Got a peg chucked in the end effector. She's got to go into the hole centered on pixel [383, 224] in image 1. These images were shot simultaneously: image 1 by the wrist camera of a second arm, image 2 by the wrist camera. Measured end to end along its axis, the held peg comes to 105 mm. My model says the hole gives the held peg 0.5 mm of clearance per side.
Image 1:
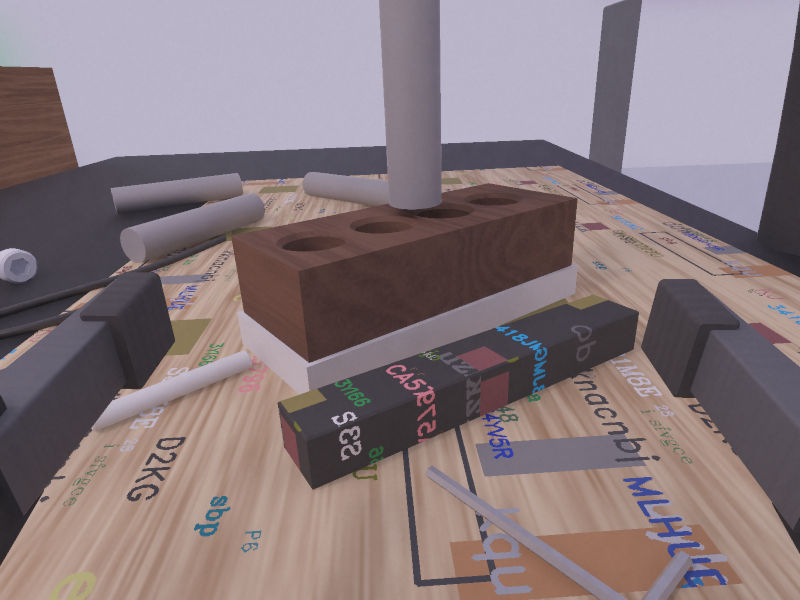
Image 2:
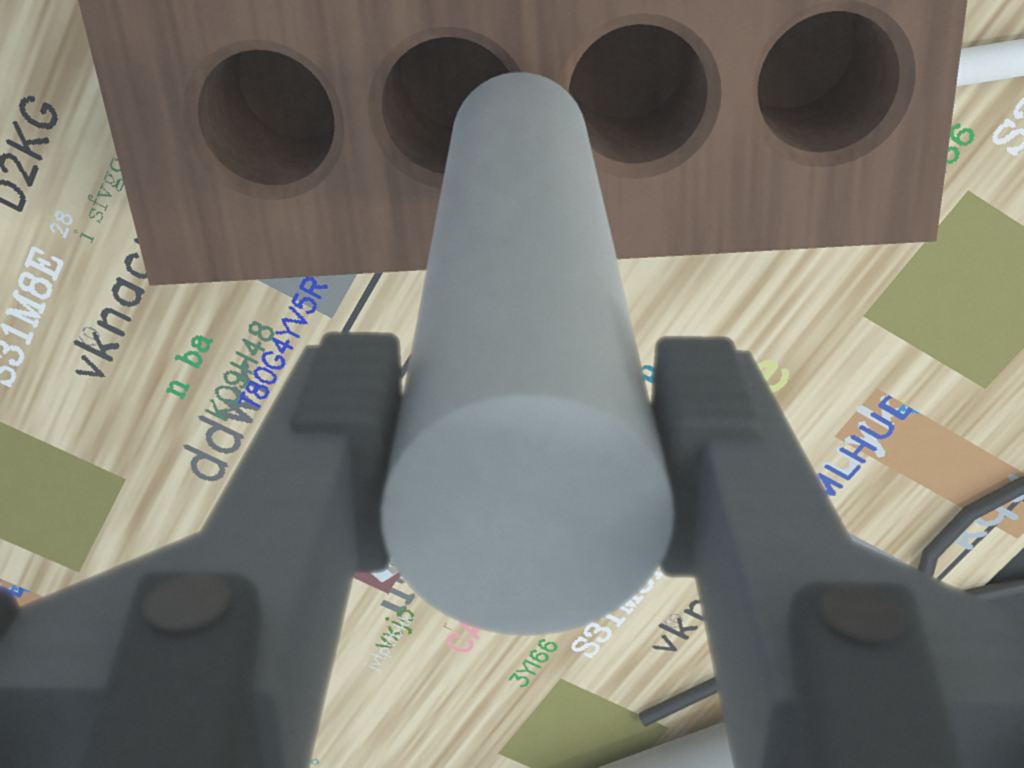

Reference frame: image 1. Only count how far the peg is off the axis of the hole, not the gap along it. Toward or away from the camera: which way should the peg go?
Toward the camera
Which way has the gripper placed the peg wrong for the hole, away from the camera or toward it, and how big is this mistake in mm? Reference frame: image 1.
Away from the camera, 15.1 mm.
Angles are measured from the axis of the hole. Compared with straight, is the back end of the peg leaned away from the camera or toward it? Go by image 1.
Toward the camera
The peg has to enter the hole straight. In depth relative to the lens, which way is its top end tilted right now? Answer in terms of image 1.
Toward the lens
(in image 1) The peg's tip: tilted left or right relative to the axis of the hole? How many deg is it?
0°
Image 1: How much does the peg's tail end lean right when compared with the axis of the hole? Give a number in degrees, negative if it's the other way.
0
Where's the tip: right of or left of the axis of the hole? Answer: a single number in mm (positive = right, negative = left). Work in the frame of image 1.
+12.9
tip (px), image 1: [415, 202]
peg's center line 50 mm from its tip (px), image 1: [411, 69]
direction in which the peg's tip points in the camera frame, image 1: [0.04, 0.91, 0.41]
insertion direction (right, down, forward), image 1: [0.04, 0.92, 0.39]
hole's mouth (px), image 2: [638, 99]
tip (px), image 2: [519, 140]
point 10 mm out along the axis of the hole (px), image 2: [644, 115]
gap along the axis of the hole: 4.5 mm
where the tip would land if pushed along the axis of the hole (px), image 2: [519, 132]
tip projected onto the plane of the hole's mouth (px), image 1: [415, 213]
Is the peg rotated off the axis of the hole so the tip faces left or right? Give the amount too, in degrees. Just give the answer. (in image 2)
left, 1°
